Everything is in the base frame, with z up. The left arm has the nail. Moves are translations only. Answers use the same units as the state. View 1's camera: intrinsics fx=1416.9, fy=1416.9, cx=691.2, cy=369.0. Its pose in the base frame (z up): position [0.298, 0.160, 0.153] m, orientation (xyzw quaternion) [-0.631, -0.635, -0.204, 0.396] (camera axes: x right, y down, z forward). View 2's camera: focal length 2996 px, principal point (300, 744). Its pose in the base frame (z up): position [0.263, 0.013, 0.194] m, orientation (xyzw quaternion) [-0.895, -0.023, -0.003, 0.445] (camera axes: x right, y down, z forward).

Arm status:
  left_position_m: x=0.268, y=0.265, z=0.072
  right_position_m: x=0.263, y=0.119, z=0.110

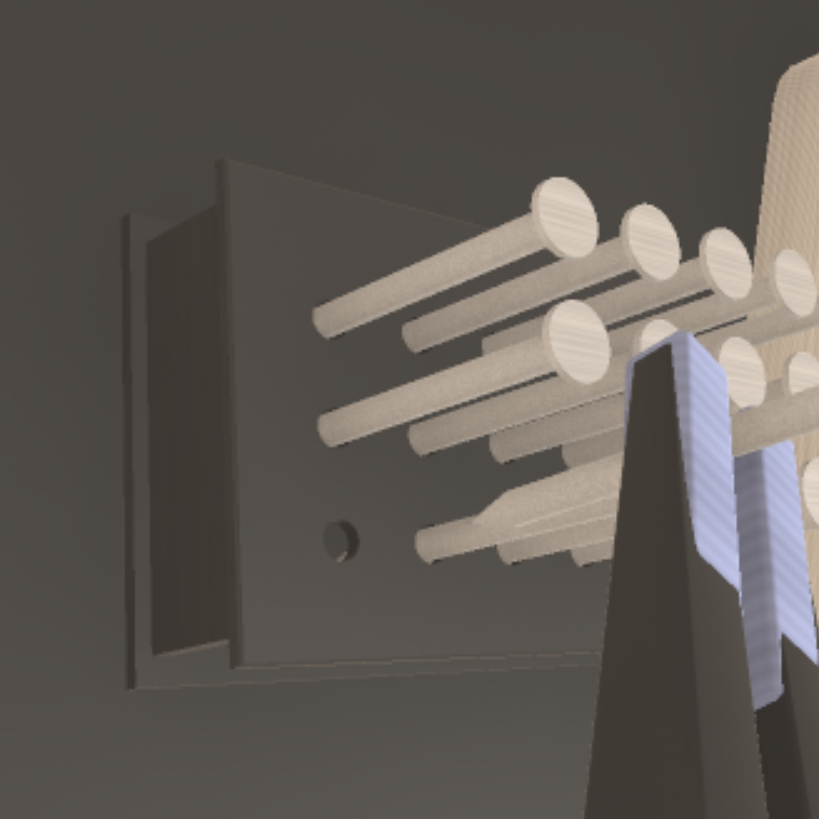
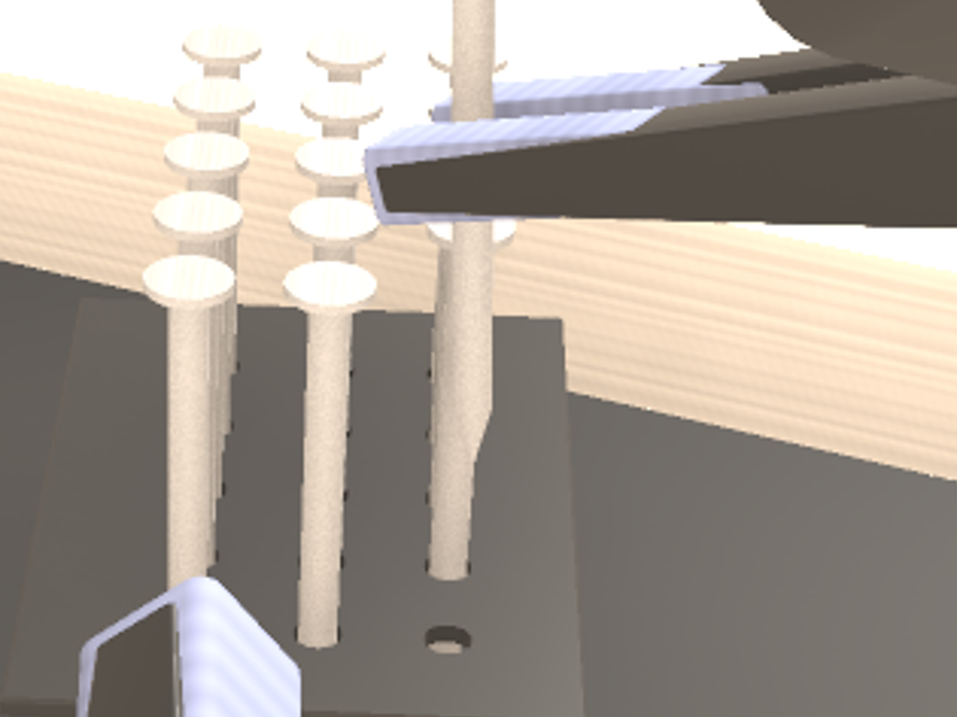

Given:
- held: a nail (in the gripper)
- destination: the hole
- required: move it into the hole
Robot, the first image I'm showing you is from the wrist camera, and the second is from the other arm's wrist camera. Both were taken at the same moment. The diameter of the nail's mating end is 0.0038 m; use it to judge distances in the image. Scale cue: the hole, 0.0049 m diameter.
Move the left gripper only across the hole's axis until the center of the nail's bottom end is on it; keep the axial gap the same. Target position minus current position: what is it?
x=-0.001, y=-0.003, z=0.000
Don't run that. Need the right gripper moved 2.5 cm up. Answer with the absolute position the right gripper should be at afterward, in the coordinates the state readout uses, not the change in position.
x=0.263, y=0.119, z=0.135
